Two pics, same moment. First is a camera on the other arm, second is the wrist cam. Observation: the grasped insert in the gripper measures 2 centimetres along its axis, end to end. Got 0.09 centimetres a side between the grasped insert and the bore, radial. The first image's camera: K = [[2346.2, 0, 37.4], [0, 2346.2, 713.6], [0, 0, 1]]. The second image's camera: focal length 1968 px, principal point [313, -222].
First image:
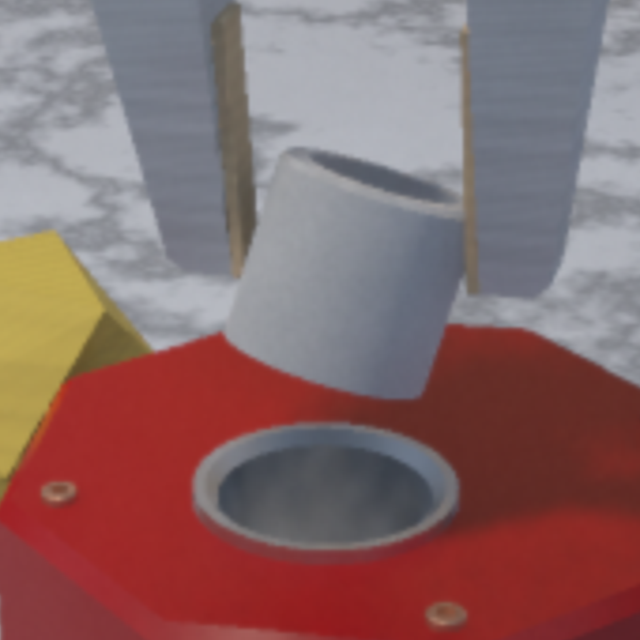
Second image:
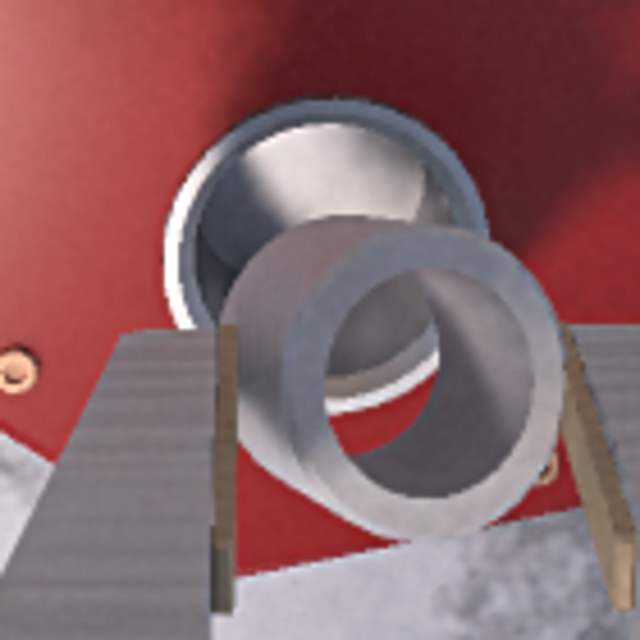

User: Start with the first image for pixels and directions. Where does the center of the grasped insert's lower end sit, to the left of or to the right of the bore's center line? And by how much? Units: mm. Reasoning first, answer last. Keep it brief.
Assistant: Leading end at [323, 360], bore at [324, 483]
Gap along the axis ≈ 16.2 mm
Pushed straight in, it lands at [319, 491]
Its miss has a component of 5.0 px to the left
Scale that way ≈ 8.89 px/mm
Offset = 5.0 / 8.89 = 0.6 mm
So: left, 0.6 mm

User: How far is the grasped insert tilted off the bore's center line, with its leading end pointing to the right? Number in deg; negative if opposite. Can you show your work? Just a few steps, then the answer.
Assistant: Leading end at [323, 360]
20 mm back along its center line: [382, 182]
If it were straight, that would be at [328, 186]
The difference has a component of 54.1 px to the right
At about 9.6 px/mm, that's 54.1 / 9.6 = 5.6 mm
Its rear end leans asin(5.6 / 20) = 16° that way, so its leading end points to the left
So: -16

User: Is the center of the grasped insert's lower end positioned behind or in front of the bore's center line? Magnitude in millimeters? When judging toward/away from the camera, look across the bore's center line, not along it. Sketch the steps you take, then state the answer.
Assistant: The first image: leading end at [323, 360], bore at [324, 483]
The second image: leading end at [346, 352], bore at [327, 258]
Let g be the gap along the axis, d the offset away from the first image's camera, and s the offset to the right in the first image
s ≈ -0.6 mm
In the first image it looks 13.3 mm out along the axis: 0.88 g + 0.48 d = 13.3
In the second image it looks 7.8 mm out along the axis: 0.37 g - 0.93 d - 0.05 s = 7.8
Solving: g = 16.2 mm, d = -1.9 mm
So: in front, 1.9 mm

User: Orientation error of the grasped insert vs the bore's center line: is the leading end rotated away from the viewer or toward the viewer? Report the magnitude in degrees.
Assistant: toward, 13 degrees

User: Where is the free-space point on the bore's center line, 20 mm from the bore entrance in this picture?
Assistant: [329, 321]

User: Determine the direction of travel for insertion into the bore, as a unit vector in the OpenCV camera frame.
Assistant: [0.04, 0.83, 0.56]

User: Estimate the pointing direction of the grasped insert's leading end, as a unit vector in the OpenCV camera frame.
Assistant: [-0.26, 0.89, 0.38]

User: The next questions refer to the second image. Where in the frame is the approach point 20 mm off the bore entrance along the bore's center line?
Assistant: [351, 349]

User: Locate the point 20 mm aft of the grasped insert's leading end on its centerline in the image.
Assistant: [429, 381]

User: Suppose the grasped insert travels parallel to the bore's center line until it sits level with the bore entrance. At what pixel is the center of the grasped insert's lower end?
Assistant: [327, 278]

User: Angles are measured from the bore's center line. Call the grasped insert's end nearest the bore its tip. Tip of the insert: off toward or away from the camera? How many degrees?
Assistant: Away, 14°

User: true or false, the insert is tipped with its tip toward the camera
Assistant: false
